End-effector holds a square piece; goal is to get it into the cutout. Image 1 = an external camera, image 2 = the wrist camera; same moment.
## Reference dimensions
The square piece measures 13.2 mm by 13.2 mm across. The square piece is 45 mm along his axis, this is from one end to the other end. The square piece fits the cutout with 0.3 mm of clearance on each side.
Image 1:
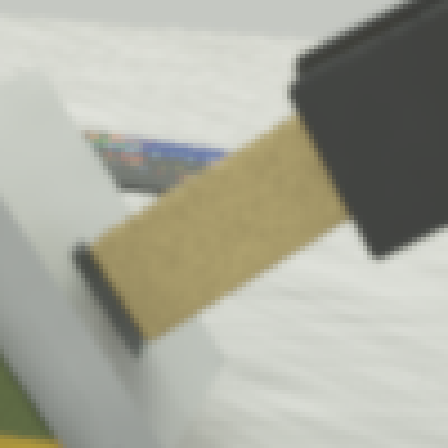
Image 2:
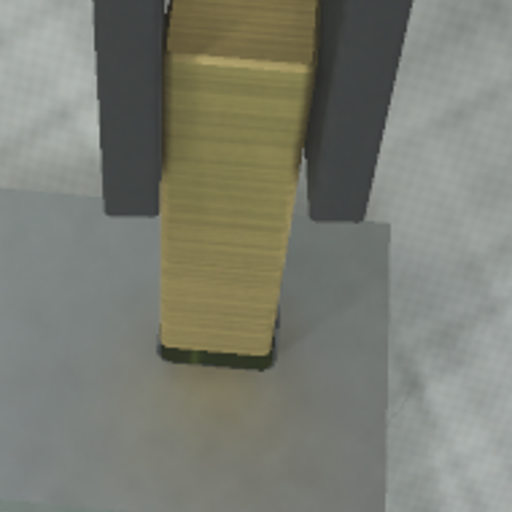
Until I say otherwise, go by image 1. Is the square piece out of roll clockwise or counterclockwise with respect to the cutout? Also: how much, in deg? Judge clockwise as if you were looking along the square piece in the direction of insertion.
0.0 deg

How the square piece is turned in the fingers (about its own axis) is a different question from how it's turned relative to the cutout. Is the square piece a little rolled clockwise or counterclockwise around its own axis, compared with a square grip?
Clockwise

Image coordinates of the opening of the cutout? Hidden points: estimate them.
x=110, y=298

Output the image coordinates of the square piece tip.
x=123, y=289

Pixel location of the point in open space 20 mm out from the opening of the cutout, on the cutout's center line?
x=256, y=208

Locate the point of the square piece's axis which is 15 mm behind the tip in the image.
x=233, y=221

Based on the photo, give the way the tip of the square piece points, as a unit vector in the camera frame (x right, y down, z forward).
[-0.85, 0.51, 0.14]

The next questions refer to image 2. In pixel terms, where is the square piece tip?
x=219, y=308

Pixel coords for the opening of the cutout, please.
x=220, y=316

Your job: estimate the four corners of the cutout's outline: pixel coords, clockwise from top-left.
x=170, y=266, x=279, y=276, x=272, y=369, x=159, y=358

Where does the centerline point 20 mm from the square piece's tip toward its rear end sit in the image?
x=228, y=199

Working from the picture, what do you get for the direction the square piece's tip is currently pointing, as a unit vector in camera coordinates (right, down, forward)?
[-0.02, 0.45, 0.89]

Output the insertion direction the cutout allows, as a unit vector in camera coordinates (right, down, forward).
[-0.02, 0.45, 0.89]

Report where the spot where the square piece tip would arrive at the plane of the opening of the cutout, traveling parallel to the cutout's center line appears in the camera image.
x=218, y=316

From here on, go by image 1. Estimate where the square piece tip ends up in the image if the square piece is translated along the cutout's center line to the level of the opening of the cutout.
x=110, y=297
